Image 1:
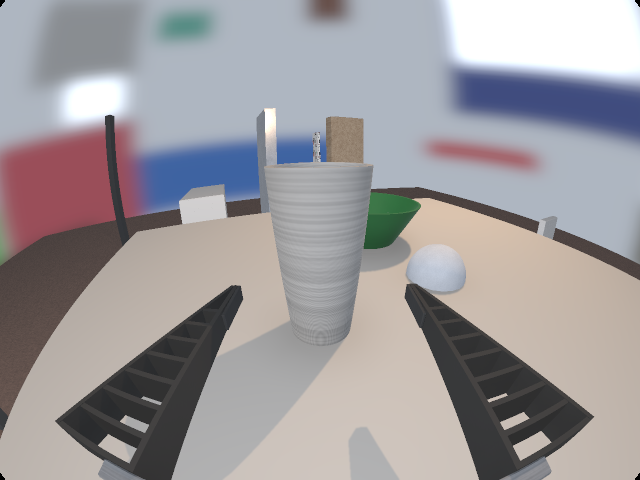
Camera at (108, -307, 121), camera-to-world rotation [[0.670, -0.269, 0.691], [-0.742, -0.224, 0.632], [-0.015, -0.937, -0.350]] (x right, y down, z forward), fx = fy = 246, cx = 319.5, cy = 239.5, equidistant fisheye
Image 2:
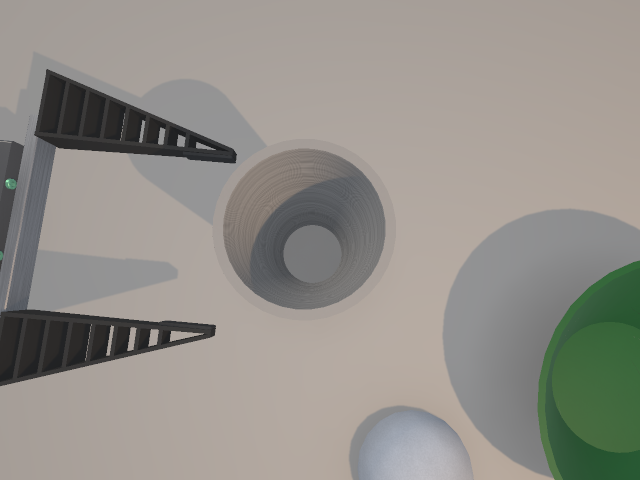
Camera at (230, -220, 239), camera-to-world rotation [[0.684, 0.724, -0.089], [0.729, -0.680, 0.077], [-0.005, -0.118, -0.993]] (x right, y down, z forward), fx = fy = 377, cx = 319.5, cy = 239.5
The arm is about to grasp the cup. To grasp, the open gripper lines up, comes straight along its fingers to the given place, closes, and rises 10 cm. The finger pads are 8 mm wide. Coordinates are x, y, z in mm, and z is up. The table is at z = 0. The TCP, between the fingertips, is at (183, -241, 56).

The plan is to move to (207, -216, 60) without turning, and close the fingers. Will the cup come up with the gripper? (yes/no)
yes

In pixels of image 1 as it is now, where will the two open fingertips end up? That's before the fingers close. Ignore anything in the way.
(254, 257) and (386, 256)
